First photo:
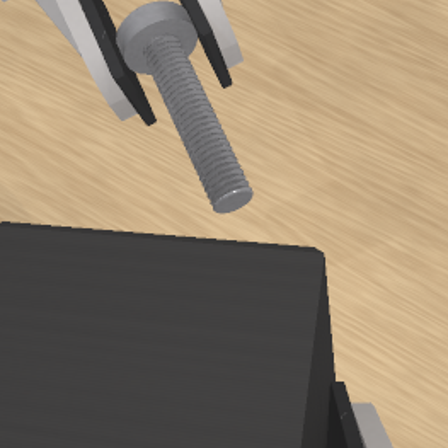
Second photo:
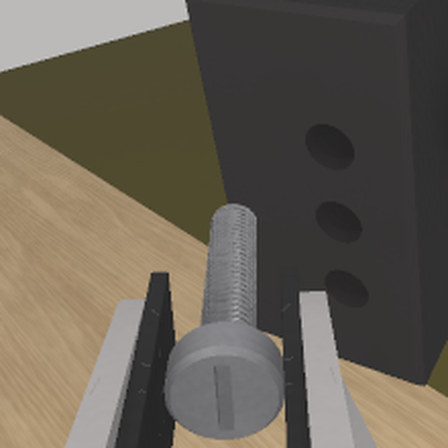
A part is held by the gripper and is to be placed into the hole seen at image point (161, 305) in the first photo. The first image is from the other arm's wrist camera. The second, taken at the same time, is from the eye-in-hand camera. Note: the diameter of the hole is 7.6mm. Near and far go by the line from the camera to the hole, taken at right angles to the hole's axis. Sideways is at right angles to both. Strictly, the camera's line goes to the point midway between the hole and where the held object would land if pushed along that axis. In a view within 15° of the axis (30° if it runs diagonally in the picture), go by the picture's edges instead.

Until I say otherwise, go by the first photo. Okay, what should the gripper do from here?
Swing the part's tail end 33° right, pivoting on its tip. Shift the part 6.4 mm left. Then slide it straight in.
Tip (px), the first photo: (234, 202)
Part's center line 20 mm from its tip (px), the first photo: (179, 85)
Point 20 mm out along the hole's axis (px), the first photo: (192, 166)
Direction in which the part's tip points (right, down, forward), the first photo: [0.40, 0.86, -0.32]
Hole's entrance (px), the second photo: (329, 147)
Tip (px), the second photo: (234, 222)
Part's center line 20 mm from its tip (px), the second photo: (228, 323)
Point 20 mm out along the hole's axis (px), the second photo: (255, 238)
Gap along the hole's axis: 16.2 mm
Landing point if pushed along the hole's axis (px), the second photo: (294, 153)
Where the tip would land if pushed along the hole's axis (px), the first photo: (212, 317)

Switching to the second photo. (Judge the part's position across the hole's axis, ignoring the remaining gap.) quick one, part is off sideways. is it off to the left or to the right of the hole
to the left

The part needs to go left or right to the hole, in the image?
Right

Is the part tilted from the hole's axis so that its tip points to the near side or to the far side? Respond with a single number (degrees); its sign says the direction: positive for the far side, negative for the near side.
+27

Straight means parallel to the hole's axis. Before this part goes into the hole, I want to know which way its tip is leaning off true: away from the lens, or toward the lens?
Away from the lens
